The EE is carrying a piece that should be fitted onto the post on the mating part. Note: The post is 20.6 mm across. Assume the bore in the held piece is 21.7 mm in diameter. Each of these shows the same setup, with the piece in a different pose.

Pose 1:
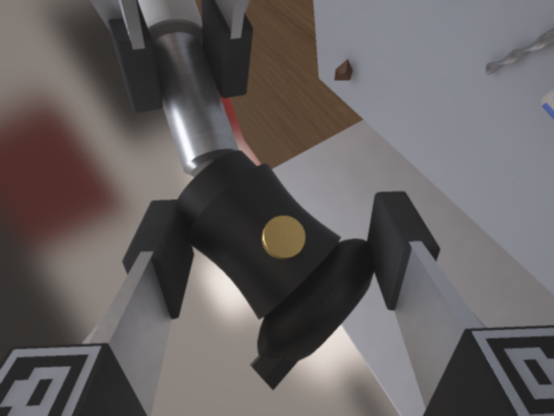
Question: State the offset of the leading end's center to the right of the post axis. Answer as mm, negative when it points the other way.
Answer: -3.0
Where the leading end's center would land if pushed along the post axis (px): [204, 166]
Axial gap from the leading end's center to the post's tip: 6.4 mm

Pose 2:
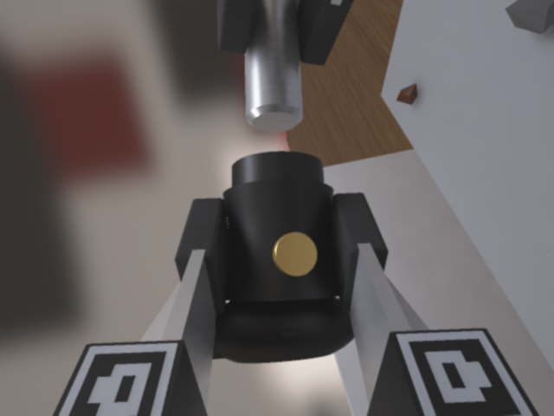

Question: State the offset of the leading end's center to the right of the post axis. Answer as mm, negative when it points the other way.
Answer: +0.2
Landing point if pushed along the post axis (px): [275, 117]
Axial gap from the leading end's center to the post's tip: 18.2 mm
